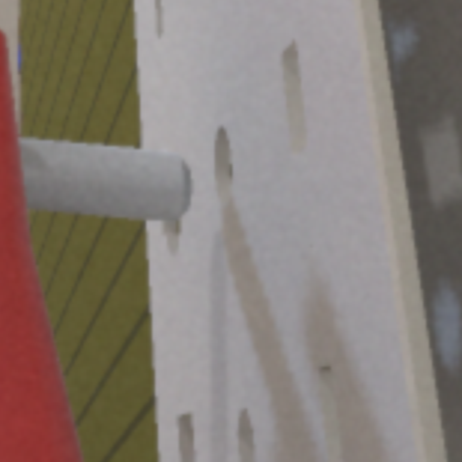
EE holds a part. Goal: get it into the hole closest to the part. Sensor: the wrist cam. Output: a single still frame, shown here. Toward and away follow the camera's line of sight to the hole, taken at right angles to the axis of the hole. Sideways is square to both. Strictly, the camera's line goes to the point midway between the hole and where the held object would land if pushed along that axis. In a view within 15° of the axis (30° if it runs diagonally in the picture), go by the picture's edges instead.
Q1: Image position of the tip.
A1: (186, 188)

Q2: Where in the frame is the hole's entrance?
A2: (222, 166)

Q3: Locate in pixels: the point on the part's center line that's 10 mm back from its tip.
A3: (83, 178)

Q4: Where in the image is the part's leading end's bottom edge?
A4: (186, 211)

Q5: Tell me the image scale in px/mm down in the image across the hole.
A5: 11.3

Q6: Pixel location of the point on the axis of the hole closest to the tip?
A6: (191, 165)

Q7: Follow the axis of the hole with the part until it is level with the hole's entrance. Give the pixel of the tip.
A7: (218, 189)

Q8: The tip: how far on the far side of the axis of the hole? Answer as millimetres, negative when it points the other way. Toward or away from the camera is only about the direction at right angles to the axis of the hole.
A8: 2

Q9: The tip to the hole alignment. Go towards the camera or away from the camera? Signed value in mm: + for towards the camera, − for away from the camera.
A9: 2

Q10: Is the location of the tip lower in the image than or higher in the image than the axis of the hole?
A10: Lower

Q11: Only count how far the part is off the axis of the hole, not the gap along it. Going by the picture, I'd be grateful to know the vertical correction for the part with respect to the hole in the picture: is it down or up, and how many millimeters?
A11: Up, 2 mm

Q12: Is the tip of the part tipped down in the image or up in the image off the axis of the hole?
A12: Down
